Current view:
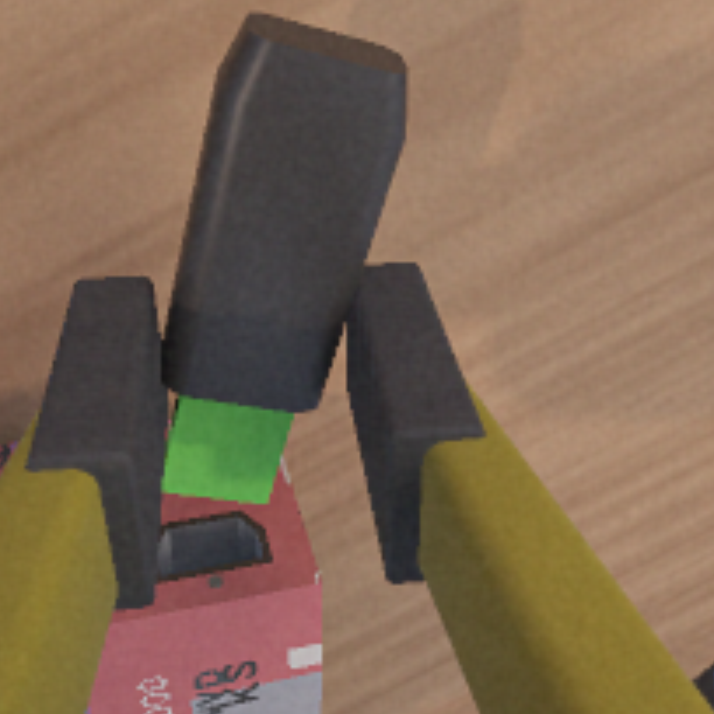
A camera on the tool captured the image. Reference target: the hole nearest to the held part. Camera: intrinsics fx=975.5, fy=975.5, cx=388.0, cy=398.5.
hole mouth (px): [207, 544]
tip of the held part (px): [213, 478]
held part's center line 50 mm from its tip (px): [312, 101]
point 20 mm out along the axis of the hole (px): [196, 432]
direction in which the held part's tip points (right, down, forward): [-0.29, 0.79, 0.54]
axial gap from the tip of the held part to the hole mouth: 12.9 mm
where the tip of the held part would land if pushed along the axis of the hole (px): [219, 548]
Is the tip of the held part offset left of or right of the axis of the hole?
right
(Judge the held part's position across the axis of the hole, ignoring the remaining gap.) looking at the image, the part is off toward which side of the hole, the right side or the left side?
the right side
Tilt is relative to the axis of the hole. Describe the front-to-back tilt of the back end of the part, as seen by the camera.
Leaning away from the camera
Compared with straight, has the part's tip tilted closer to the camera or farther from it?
Closer to the camera.
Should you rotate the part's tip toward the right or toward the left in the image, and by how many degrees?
Toward the right, 15°
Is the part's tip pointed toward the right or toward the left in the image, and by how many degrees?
Toward the left, 15°
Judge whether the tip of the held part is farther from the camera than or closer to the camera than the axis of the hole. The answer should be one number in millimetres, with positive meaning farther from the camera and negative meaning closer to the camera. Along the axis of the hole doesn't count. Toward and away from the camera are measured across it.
-1.0
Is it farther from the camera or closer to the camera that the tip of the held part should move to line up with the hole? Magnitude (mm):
farther, 1.0 mm
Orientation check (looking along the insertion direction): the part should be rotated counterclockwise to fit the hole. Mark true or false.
True
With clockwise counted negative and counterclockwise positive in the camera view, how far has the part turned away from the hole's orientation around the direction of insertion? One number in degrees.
-8°
